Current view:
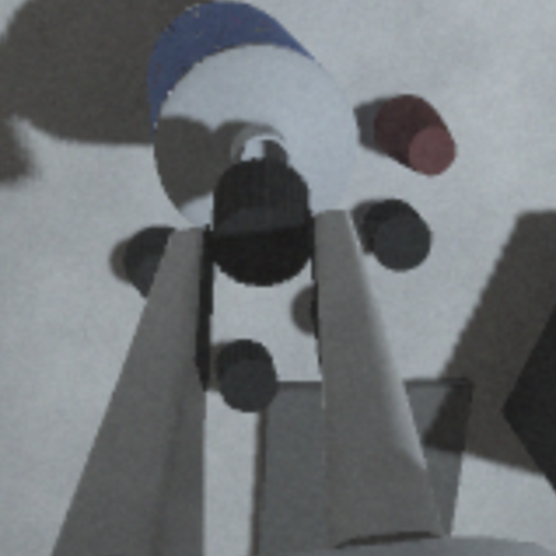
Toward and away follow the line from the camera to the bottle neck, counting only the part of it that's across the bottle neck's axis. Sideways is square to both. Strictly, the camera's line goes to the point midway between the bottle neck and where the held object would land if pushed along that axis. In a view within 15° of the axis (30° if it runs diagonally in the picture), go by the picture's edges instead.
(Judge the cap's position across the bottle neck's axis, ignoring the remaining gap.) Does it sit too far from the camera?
Yes.
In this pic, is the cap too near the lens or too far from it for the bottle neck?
Too far
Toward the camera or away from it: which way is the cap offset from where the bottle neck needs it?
Away
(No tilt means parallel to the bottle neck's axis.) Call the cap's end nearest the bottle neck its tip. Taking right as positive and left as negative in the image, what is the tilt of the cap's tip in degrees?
13.1°
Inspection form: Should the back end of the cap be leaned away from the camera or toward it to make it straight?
The back end should be leaned 14.8° toward the camera.
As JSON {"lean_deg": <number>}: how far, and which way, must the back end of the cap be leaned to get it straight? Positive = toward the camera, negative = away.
{"lean_deg": 14.8}
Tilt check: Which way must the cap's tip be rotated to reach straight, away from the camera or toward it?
The tip must be rotated 14.8° away from the camera.
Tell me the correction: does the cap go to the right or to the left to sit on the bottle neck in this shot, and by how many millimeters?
To the right, 3 millimeters
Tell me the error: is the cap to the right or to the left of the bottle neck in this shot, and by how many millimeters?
To the left, 3 millimeters
